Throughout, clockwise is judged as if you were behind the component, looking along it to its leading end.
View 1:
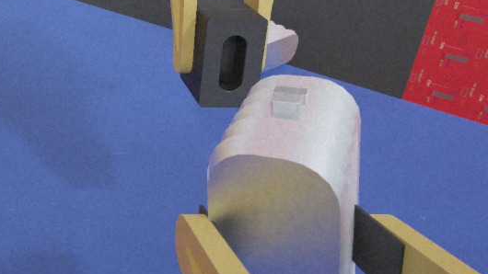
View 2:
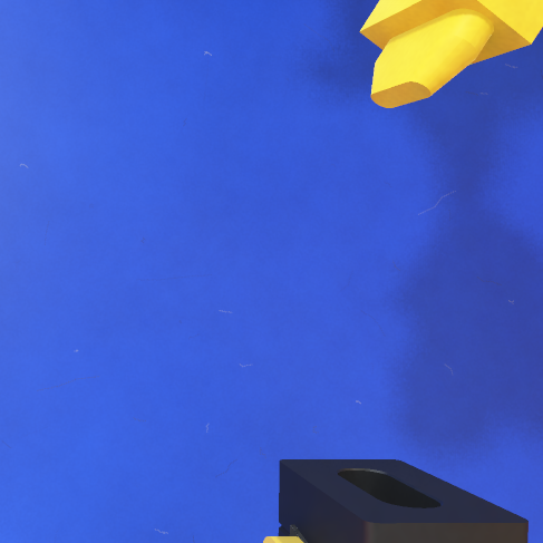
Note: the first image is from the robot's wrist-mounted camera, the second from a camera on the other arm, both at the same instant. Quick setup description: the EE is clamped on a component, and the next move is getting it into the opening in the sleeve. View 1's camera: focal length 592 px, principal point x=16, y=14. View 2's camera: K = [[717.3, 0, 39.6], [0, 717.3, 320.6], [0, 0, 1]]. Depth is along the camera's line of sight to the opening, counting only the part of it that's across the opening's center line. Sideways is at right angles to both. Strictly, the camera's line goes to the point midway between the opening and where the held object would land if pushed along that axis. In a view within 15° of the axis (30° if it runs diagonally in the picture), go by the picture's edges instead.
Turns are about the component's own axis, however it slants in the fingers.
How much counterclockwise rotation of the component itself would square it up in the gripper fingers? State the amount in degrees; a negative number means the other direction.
-7
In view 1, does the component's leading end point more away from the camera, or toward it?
Away
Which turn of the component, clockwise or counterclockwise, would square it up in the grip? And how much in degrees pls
Clockwise, 7°
